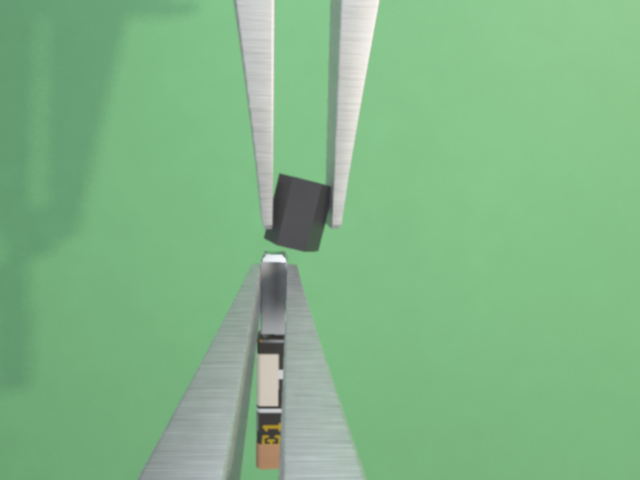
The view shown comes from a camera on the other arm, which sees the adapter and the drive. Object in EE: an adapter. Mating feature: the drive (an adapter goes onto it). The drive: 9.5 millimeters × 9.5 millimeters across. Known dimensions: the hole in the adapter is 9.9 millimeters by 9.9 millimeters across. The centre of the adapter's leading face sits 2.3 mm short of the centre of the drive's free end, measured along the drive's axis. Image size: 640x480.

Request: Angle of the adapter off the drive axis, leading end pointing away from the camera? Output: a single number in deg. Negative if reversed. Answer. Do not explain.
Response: -4

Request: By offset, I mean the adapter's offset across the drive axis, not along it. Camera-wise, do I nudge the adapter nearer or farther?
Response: nearer

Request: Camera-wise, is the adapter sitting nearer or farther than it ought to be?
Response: farther

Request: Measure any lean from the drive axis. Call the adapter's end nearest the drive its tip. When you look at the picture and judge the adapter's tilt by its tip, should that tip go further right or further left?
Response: The tip should go further right.

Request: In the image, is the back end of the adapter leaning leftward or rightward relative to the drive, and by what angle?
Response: Rightward, 13°
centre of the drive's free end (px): (274, 253)
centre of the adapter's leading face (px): (291, 245)
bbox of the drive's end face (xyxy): [263, 250, 285, 255]
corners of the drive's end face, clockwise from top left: (264, 250), (285, 250), (285, 255), (263, 255)
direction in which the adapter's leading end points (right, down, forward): [-0.24, 0.96, 0.11]
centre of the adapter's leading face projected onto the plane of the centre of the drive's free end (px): (290, 251)
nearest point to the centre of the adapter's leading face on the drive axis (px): (274, 246)
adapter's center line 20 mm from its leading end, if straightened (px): (291, 190)
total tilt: 13 deg
